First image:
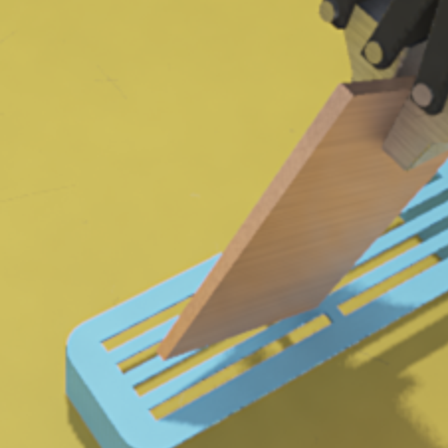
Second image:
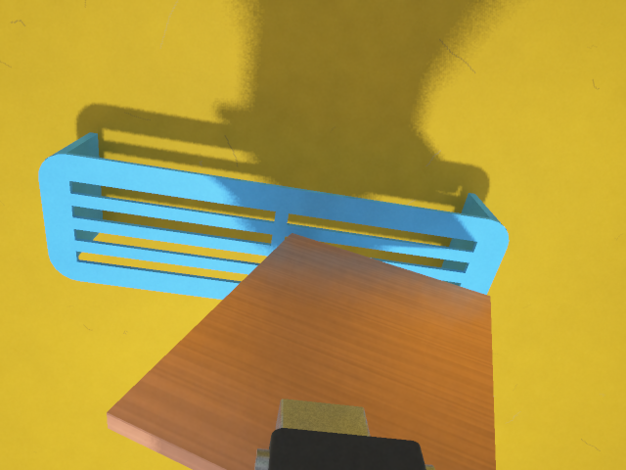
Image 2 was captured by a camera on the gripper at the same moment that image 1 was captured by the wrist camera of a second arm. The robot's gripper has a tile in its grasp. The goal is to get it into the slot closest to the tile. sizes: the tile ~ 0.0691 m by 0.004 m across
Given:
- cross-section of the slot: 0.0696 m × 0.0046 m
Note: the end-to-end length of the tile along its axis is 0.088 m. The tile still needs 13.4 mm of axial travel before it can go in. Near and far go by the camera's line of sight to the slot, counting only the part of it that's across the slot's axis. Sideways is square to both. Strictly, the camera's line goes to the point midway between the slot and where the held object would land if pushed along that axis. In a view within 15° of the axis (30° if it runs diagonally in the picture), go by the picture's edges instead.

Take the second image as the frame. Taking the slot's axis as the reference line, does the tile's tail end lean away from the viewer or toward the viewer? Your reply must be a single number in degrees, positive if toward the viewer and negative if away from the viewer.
11
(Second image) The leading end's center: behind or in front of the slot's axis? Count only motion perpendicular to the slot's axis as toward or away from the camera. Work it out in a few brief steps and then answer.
The second image: leading end at [384, 267], slot at [377, 255]
The first image: leading end at [242, 327], slot at [226, 342]
Let g be the gap along the axis, d the offset away from the second image's camera, and s the offset to the right in the second image
s ≈ 1.1 mm
In the second image it looks 4.6 mm out along the axis: 0.53 g + 0.85 d - 0.01 s = 4.6
In the first image it looks 2.8 mm across the axis (right is positive): -0.99 d - 0.15 s = 2.8
Solving: g = 13.5 mm, d = -3.0 mm
Answer: in front
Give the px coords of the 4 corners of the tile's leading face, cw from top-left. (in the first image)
[155, 350], [308, 298], [316, 307], [163, 361]
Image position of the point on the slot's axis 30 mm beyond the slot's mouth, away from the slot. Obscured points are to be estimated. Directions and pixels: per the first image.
[246, 290]
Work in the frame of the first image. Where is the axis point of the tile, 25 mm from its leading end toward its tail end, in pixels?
[286, 272]
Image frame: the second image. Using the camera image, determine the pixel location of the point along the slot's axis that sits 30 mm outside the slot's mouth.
[391, 304]
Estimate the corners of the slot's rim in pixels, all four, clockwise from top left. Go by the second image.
[285, 236], [469, 262], [465, 273], [283, 247]
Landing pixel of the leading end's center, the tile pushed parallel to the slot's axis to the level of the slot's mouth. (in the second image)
[378, 247]
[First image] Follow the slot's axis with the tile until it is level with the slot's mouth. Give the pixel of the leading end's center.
[233, 349]
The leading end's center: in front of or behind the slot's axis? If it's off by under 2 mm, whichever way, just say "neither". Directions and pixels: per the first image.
neither
